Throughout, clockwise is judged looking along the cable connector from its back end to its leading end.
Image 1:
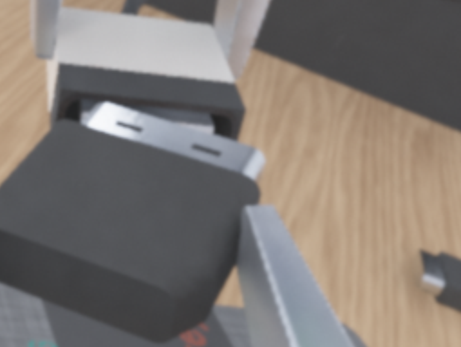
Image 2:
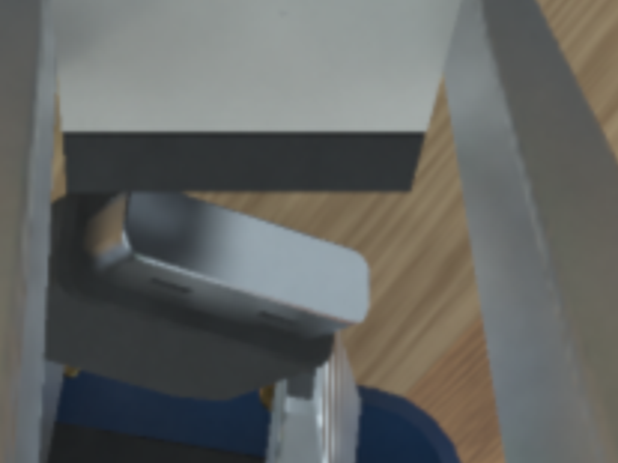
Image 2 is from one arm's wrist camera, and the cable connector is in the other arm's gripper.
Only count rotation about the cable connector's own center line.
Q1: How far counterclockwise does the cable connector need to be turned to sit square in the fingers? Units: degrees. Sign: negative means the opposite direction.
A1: 3

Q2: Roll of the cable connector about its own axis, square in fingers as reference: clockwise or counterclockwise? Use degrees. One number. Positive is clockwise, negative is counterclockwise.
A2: 3
